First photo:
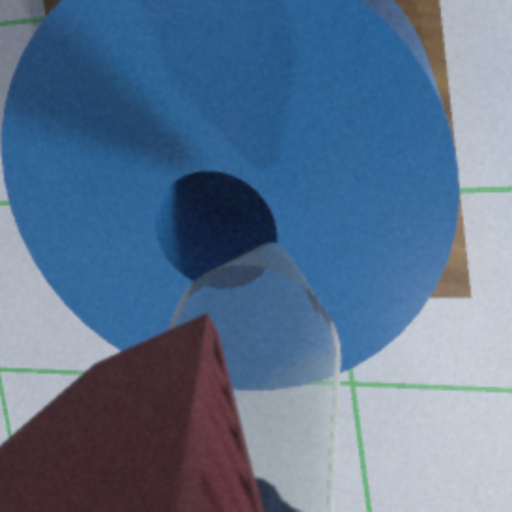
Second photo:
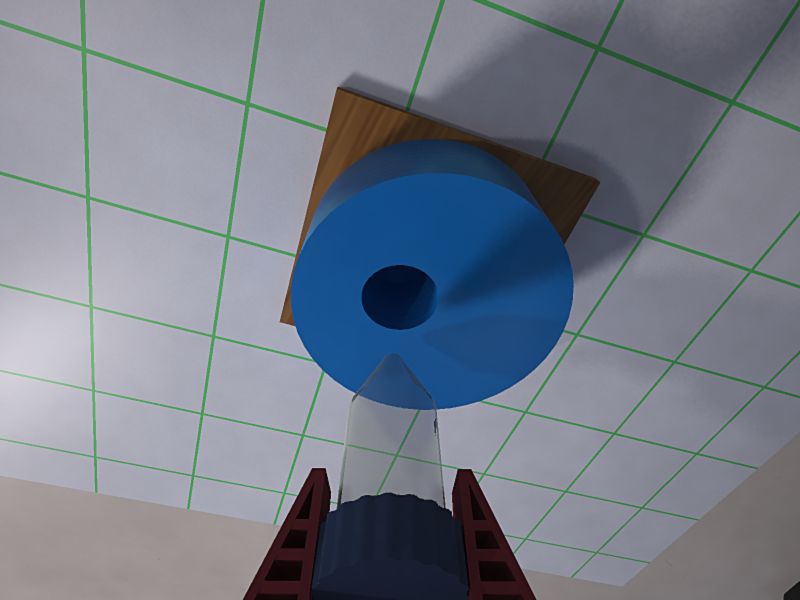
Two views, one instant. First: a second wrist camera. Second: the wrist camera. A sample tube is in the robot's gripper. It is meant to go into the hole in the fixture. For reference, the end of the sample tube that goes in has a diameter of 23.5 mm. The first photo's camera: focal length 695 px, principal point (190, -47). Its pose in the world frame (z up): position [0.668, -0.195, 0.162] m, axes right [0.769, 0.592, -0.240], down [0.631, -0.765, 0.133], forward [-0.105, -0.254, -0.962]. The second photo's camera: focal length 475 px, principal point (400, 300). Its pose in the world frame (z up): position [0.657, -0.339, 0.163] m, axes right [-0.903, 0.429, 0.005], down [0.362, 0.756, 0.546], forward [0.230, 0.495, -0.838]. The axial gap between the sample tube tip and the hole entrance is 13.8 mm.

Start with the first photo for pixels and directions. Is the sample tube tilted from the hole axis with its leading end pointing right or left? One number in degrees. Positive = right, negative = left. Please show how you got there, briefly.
Leading end at (273, 259)
30 mm back along its center line: (243, 391)
If it were straight, that would be at (243, 391)
The difference has a component of 0.1 px left
At about 8.22 px/mm, that's 0.1 / 8.22 = 0.0 mm
Its rear end leans asin(0.0 / 30) = 0° that way
Final answer: 0

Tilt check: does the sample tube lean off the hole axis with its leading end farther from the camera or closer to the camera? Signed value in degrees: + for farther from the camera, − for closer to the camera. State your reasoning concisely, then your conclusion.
Leading end at (273, 259)
30 mm back along its center line: (243, 391)
If it were straight, that would be at (243, 391)
The difference has a component of 0.1 px farther from the camera
At about 6.87 px/mm, that's 0.1 / 6.87 = 0.0 mm
Its rear end leans asin(0.0 / 30) = 0° that way
Final answer: 0

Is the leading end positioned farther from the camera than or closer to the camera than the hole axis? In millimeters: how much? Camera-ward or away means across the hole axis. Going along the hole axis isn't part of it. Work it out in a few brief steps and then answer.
The first photo: leading end at (273, 259), hole at (214, 230)
The second photo: leading end at (393, 360), hole at (399, 298)
Let g be the gap along the axis, d the offset away from the first photo's camera, and s the offset to the right in the first photo
s ≈ 11.4 mm
In the first photo it looks 0.2 mm out along the axis: 0.52 g + 0.85 d - 0.06 s = 0.2
In the second photo it looks 18.8 mm out along the axis: 0.54 g - 0.57 d + 0.62 s = 18.8
Solving: g = 13.9 mm, d = -7.4 mm
Final answer: Closer, 7.4 mm

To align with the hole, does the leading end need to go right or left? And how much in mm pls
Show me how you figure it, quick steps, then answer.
Leading end at (273, 259), hole at (214, 230)
Gap along the axis ≈ 13.8 mm
Pushed straight in, it lands at (282, 218)
Its miss has a component of 61.2 px right
Scale that way ≈ 5.39 px/mm
Offset = 61.2 / 5.39 = 11.4 mm
Final answer: Left, 11.4 mm
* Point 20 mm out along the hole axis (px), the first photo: (189, 293)
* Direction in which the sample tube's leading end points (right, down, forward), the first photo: [0.24, -0.13, 0.96]
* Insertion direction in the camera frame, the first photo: [0.24, -0.13, 0.96]
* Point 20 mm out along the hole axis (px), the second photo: (400, 338)
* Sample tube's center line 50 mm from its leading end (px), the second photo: (391, 513)
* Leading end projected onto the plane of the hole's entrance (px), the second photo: (393, 333)

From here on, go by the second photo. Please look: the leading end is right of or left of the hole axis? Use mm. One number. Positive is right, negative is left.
-2.1

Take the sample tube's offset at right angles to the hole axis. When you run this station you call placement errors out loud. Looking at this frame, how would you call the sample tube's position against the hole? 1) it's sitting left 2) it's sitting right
1
